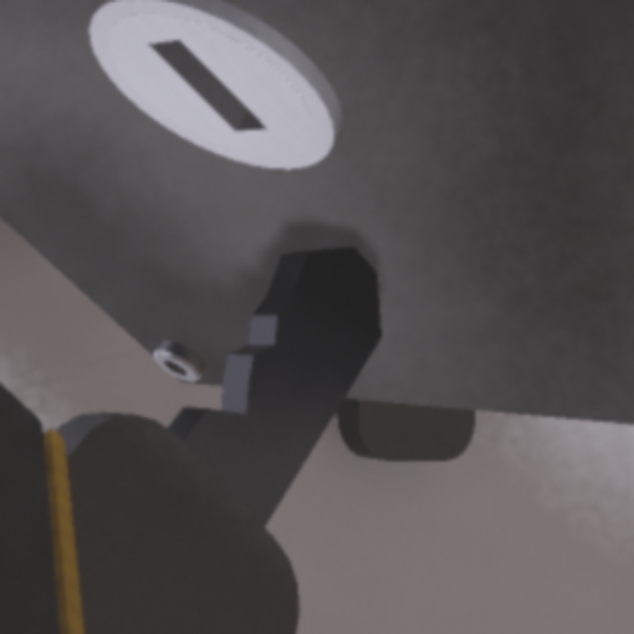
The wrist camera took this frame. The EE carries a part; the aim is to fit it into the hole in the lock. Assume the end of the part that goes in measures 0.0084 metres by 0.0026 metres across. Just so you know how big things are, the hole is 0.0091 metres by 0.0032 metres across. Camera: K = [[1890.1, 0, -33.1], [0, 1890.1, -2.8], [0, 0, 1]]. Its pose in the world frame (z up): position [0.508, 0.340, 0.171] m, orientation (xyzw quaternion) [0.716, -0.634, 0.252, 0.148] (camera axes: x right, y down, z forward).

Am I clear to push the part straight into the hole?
No. Tilt the part's tail end 5.2° to the right and 2.8° away from the viewer, pivoting on its tip. Twist it 3.5° clockwise, as seen from its tail end. Move the part 13.4 mm to the left and 9.0 mm toward the viewer. Then push it straight in.

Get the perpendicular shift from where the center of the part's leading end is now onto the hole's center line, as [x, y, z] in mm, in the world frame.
[8.5, 13.7, -0.5]

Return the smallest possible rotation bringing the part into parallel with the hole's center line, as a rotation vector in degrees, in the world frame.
[0, 1, 6]

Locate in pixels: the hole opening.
x=208, y=86

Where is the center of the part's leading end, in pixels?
x=352, y=260

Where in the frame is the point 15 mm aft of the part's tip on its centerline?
x=238, y=438

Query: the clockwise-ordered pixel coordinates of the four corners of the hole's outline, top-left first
x=147, y=43, x=180, y=38, x=269, y=128, x=235, y=131

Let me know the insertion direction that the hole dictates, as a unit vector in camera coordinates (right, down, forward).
[0.50, -0.76, 0.43]

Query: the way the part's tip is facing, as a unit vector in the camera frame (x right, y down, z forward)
[0.57, -0.69, 0.45]

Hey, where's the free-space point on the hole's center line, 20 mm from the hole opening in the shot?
x=60, y=346

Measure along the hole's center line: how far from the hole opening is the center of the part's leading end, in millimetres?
1.9 mm

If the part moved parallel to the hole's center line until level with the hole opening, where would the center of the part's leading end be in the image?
x=364, y=237

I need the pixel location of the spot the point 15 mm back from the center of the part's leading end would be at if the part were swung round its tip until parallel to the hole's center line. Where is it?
x=255, y=453
